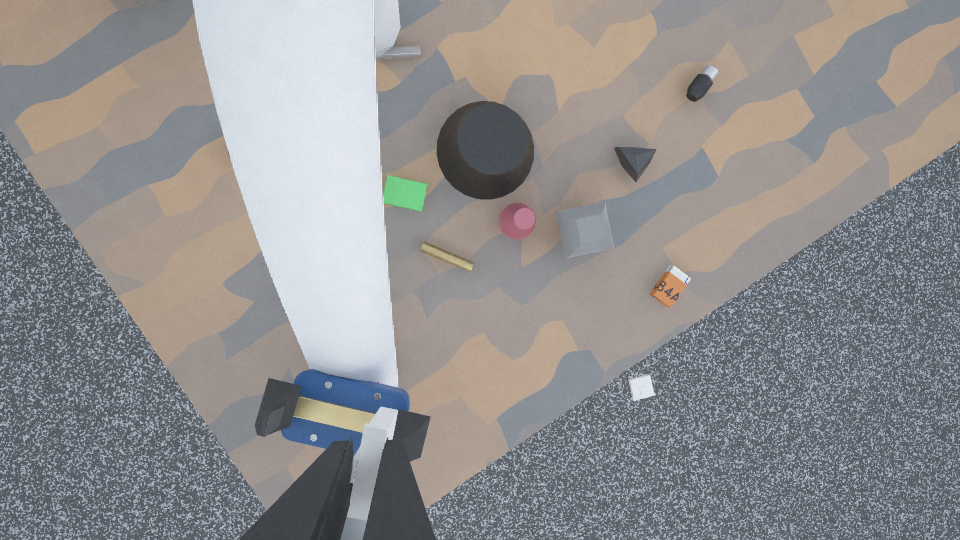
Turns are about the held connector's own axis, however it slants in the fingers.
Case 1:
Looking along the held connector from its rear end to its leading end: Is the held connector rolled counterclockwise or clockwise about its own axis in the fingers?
clockwise
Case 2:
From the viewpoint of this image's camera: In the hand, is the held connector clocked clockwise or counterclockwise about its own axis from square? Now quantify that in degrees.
clockwise, 12°
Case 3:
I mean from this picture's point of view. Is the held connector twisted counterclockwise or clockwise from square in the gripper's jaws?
clockwise
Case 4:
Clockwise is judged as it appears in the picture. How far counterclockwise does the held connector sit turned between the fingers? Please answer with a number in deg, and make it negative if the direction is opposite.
-12
